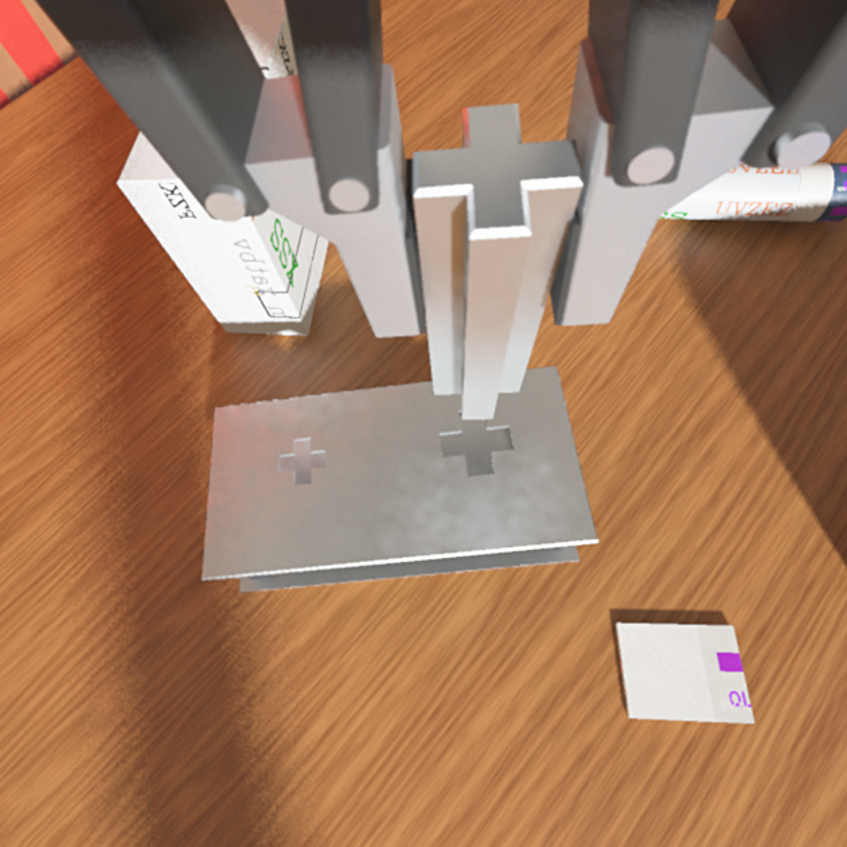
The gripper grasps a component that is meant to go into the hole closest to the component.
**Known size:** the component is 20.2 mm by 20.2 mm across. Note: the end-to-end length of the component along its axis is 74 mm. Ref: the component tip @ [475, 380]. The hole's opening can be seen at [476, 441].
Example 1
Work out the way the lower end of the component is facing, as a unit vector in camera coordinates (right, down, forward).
[0.11, 0.35, 0.93]
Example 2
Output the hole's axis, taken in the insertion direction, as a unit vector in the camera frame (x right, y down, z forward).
[0.13, 0.44, 0.89]
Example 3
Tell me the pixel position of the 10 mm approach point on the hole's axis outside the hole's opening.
[476, 428]
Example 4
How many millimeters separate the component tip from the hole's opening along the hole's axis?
32 mm
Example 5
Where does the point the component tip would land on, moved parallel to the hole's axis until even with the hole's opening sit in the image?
[474, 429]
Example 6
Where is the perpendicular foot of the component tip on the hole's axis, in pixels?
[477, 394]
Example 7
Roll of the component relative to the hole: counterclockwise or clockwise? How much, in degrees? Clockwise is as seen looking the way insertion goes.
5° clockwise
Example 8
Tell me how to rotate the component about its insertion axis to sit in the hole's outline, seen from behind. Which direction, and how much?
Counterclockwise, 5 degrees
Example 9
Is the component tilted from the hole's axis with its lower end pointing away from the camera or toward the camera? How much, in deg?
6° away
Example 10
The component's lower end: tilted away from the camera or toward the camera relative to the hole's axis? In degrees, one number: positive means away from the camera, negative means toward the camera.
+6
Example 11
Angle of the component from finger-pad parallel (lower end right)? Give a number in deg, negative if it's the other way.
-2
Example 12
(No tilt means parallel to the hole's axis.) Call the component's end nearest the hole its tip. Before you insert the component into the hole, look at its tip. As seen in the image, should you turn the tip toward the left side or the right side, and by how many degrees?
The right side, 2 degrees
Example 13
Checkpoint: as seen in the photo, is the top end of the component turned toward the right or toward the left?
right
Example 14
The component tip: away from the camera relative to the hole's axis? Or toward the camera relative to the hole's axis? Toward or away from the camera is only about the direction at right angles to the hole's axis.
away
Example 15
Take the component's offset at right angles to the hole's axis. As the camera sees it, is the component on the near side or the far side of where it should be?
the far side
